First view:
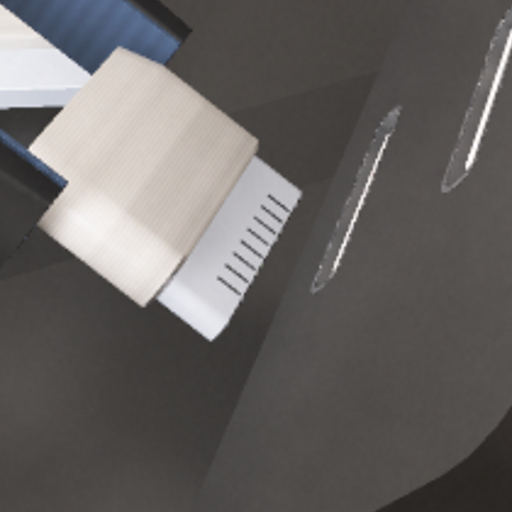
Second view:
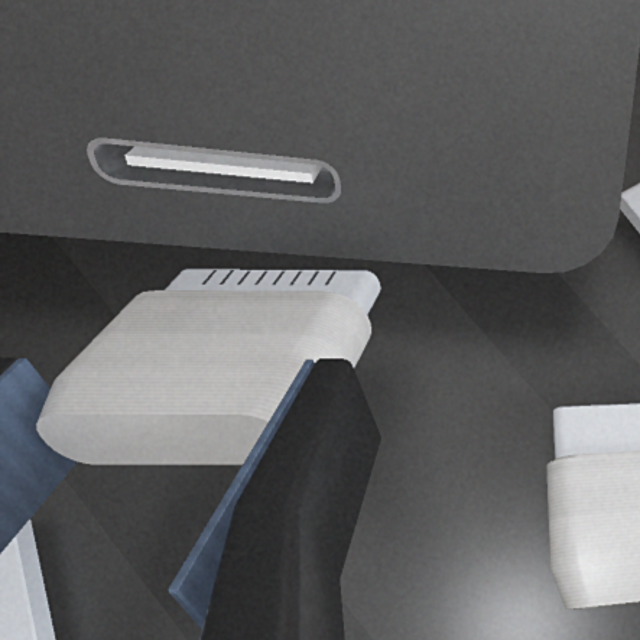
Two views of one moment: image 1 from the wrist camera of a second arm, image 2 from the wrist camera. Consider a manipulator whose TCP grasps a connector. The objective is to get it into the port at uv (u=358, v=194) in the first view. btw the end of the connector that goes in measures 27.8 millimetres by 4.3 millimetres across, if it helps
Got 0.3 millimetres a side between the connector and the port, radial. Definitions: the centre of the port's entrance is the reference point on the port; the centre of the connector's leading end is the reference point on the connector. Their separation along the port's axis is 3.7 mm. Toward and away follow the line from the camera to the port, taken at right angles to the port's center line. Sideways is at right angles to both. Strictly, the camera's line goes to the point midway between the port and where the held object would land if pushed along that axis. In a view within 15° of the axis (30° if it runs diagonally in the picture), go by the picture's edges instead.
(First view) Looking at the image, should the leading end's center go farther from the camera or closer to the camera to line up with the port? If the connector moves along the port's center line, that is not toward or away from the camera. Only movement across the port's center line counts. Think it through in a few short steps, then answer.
The first view: leading end at (260, 263), port at (358, 194)
The second view: leading end at (282, 281), port at (219, 171)
Let g be the gap along the axis, d the offset away from the first view's camera, and s the offset downward in the first view
s ≈ 13.7 mm
In the first view it looks 5.4 mm out along the axis: 0.97 g + 0.25 d - 0.01 s = 5.4
In the second view it looks 7.7 mm out along the axis: 0.55 g + 0.83 d - 0.05 s = 7.7
Solving: g = 3.7 mm, d = 7.6 mm
Answer: Closer
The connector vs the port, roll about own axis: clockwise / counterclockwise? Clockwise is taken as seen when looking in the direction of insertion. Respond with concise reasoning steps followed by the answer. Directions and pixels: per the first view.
Across its leading end, its midline runs from (251, 272) to (268, 254)
Matched to the port, that would run from (252, 270) to (267, 256)
So it's rolled about 9° counterclockwise
Answer: Counterclockwise
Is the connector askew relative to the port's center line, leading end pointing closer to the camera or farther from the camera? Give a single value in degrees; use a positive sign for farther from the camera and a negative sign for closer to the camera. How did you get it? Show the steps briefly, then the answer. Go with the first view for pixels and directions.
If it were straight, the connector would be seen about 77° from end-on
It's seen about 83° from end-on
Its back end leans 83 - 77 = 6° farther from the camera, so its leading end points closer to the camera
Answer: -6
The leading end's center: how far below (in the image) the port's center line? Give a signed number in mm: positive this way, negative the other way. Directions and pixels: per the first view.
13.7
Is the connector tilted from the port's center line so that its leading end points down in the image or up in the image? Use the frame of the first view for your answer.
Down
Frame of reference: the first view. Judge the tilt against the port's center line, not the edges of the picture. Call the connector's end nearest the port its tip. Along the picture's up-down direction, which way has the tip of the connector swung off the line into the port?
Downward
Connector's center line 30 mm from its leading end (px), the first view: (71, 116)
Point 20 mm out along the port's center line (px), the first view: (225, 102)
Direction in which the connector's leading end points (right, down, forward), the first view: [0.78, 0.62, 0.04]
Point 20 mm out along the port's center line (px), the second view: (154, 247)
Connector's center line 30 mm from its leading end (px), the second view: (172, 432)
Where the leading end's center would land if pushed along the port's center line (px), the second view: (289, 267)
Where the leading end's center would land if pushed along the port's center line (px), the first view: (284, 279)
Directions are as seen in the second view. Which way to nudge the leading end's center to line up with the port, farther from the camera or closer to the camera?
Closer
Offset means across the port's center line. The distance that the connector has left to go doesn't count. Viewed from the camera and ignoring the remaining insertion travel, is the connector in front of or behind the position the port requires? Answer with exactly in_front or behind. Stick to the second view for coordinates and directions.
behind
